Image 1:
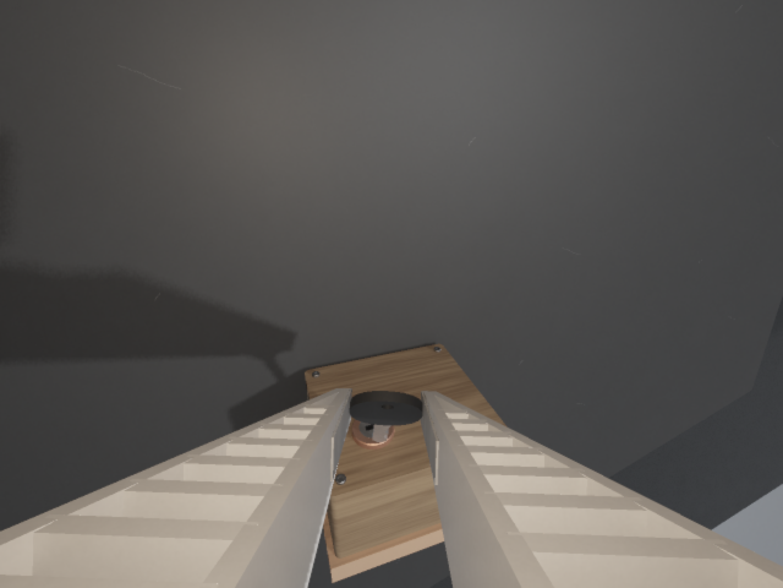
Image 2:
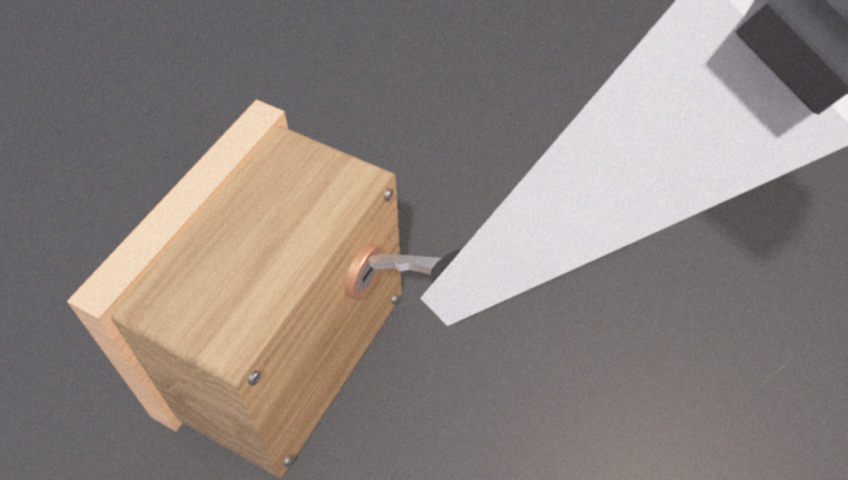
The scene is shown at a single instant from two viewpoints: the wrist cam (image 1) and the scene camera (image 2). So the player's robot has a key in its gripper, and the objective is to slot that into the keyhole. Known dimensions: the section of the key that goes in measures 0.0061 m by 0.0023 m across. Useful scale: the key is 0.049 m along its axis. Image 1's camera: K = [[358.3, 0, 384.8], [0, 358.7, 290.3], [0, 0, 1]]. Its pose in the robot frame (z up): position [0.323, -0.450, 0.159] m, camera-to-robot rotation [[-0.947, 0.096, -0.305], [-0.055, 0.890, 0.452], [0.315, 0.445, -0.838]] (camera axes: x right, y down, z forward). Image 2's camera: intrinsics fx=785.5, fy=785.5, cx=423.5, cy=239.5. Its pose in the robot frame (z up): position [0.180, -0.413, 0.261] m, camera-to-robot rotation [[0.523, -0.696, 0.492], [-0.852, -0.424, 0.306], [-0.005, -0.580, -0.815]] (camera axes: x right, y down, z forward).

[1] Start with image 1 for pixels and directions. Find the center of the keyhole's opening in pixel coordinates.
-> (372, 426)

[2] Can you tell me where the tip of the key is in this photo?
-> (379, 439)

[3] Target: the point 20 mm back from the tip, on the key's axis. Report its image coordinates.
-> (382, 424)

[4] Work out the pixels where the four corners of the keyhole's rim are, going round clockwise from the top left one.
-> (364, 426), (379, 422), (381, 427), (366, 431)

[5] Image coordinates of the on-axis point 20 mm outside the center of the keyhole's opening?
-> (372, 392)

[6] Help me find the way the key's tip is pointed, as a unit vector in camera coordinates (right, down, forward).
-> [-0.07, 0.60, 0.80]

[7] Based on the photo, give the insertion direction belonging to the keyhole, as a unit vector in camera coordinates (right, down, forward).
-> [-0.01, 0.88, 0.47]

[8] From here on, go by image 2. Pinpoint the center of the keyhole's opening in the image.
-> (368, 273)

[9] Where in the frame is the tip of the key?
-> (371, 260)

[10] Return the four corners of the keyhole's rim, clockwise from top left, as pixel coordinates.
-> (373, 263), (373, 268), (363, 283), (362, 278)

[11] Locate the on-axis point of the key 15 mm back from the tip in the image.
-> (411, 264)

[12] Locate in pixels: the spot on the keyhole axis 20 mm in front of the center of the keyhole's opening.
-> (423, 299)

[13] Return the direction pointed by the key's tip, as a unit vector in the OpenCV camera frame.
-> [-0.83, -0.05, 0.56]

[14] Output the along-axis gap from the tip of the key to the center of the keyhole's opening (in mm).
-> 1.9

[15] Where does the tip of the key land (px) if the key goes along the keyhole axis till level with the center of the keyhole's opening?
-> (365, 258)

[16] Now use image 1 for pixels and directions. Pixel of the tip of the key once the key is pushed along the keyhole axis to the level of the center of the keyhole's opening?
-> (379, 442)

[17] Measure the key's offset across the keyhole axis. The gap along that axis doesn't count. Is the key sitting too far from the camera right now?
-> No

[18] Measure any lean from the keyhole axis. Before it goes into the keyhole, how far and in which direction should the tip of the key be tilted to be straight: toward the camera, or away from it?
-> 25° toward the camera

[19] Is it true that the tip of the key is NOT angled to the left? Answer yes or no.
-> no

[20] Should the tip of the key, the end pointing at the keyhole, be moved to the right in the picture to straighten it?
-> Yes

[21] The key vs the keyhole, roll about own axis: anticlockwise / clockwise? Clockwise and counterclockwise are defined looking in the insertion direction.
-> clockwise

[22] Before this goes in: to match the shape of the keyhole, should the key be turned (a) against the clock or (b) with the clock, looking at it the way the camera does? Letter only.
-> a

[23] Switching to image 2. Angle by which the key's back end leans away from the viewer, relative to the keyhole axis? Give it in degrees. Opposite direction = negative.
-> -21

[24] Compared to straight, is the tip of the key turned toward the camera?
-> No
